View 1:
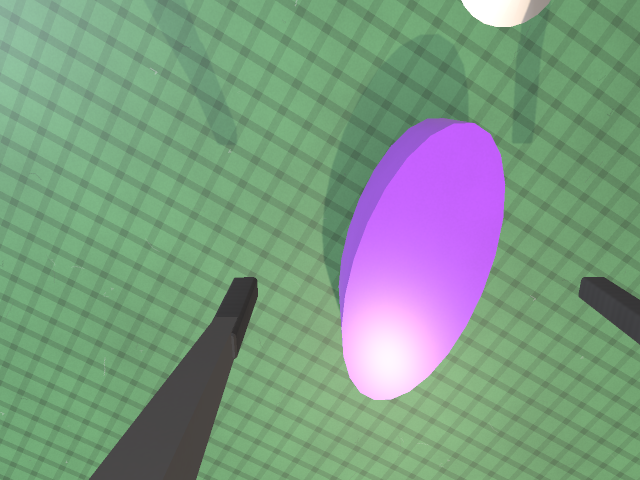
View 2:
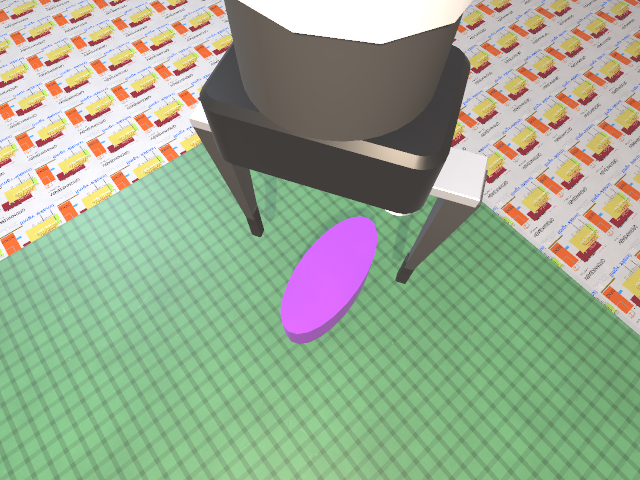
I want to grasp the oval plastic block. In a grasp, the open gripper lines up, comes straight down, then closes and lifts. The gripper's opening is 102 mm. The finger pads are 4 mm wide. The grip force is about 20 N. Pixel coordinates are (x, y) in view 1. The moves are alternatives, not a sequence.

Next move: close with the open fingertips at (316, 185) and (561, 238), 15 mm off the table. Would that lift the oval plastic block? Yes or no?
Yes

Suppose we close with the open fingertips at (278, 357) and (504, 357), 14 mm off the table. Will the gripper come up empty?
Yes.

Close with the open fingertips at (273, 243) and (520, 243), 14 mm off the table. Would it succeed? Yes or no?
Yes

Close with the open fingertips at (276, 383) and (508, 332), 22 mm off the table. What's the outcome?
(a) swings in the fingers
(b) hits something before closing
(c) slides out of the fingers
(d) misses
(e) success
c

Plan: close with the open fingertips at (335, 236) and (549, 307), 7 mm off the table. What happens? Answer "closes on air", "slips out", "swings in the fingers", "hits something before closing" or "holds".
holds

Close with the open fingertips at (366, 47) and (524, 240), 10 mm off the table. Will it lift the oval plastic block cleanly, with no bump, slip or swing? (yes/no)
no

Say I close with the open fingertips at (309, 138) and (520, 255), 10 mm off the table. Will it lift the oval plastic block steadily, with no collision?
Yes.

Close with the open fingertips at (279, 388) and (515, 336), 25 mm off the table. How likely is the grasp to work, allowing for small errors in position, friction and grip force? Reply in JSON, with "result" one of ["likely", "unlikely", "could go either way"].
{"result": "unlikely"}

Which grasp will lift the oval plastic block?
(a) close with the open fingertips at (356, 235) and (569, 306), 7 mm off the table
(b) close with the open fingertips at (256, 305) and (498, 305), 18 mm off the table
(b)

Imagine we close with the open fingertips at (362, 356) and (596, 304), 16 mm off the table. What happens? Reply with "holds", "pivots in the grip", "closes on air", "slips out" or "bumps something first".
bumps something first
